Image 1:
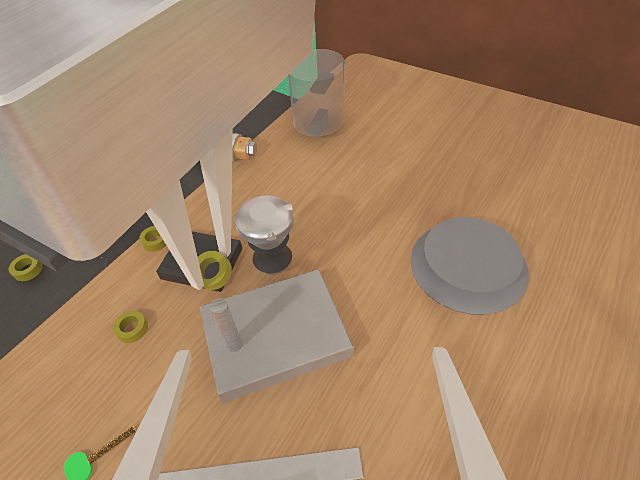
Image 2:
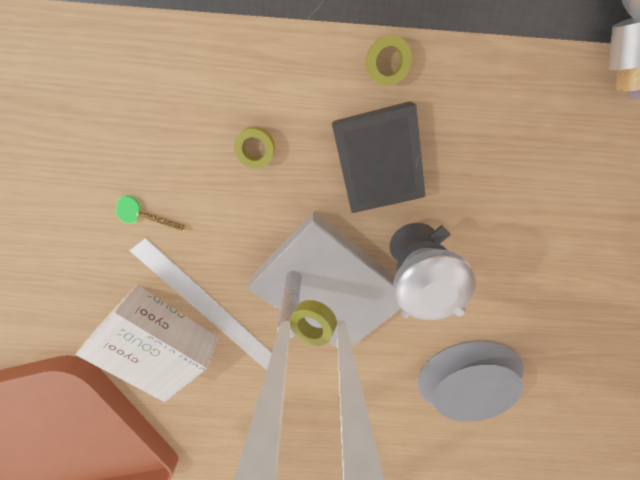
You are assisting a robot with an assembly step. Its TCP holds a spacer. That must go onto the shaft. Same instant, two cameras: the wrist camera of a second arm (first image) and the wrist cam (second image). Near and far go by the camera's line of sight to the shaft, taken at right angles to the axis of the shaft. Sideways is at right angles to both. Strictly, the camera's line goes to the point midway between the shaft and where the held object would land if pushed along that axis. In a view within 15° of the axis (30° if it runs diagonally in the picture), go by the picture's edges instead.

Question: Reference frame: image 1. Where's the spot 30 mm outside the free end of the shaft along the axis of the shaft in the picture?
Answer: (204, 271)
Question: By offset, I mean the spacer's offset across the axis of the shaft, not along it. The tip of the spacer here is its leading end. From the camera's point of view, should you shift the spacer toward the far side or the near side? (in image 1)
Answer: The near side
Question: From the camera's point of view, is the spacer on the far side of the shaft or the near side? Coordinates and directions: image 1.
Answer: The far side
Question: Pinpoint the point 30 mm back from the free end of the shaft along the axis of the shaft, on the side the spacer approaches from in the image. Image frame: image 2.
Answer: (279, 386)
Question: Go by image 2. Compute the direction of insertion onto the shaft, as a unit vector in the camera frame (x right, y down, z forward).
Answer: [0.01, -0.49, 0.87]
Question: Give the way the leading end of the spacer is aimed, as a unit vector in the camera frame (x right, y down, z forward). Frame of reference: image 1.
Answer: [0.20, 0.37, 0.91]
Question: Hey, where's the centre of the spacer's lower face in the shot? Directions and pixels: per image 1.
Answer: (214, 272)
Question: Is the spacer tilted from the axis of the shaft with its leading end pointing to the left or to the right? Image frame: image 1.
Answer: right
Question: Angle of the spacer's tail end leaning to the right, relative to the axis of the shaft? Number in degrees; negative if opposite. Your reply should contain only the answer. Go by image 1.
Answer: -16
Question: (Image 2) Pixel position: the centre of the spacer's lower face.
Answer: (316, 317)
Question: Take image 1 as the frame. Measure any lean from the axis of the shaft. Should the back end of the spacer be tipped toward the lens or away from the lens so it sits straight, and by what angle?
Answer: Away from the lens, 12°
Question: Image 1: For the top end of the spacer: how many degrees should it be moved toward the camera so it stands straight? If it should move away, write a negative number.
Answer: -12°
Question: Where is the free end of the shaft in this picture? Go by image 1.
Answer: (218, 305)
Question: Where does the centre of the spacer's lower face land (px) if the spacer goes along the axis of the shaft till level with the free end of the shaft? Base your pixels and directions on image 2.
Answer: (316, 311)
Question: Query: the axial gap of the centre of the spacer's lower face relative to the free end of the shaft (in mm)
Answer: 4
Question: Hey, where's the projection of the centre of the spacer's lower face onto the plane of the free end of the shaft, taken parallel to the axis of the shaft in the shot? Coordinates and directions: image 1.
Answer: (216, 276)
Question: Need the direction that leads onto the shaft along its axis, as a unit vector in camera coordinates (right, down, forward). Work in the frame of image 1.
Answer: [0.05, 0.64, 0.76]
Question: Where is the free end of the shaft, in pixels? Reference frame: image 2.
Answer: (286, 331)
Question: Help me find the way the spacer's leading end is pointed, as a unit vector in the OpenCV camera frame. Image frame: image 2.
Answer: [0.35, -0.47, 0.81]
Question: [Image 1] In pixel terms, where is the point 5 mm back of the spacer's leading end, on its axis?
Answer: (210, 269)
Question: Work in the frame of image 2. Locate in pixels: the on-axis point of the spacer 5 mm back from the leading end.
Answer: (312, 324)
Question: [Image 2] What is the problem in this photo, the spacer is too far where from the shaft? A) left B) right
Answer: B
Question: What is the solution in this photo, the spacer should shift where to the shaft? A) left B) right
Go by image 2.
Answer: A
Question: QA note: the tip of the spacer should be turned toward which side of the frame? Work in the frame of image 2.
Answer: Left
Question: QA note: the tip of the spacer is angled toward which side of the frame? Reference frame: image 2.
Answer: Right
